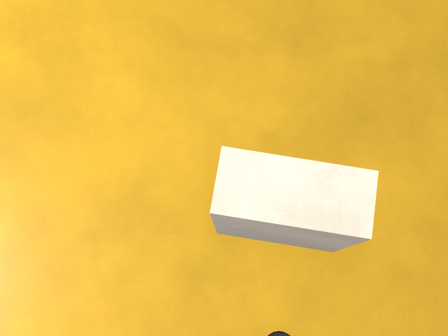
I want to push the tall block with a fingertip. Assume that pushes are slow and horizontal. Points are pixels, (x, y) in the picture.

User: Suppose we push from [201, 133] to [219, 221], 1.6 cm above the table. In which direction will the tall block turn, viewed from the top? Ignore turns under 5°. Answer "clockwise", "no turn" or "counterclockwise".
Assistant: counterclockwise
